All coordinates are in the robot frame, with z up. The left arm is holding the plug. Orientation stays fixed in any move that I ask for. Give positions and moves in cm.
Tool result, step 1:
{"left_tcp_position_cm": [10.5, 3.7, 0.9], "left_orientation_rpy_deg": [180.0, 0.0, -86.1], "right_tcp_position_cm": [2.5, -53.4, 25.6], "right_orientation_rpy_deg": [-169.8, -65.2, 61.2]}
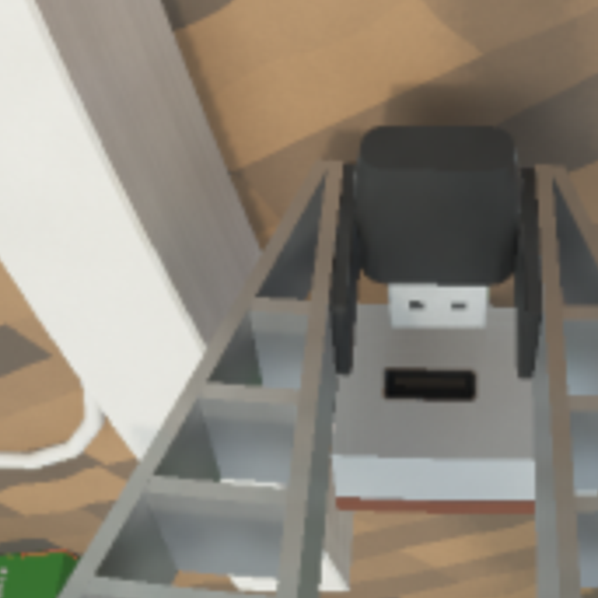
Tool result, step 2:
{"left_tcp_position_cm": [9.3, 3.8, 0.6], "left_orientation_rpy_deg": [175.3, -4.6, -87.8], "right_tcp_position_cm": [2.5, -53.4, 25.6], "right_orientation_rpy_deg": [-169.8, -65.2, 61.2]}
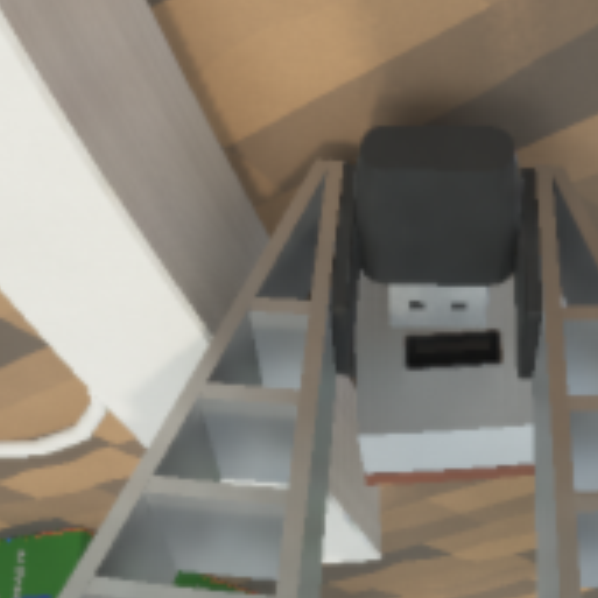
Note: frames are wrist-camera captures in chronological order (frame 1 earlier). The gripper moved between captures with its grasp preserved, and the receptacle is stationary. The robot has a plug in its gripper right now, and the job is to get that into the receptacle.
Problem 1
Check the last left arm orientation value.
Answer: [175.3, -4.6, -87.8]
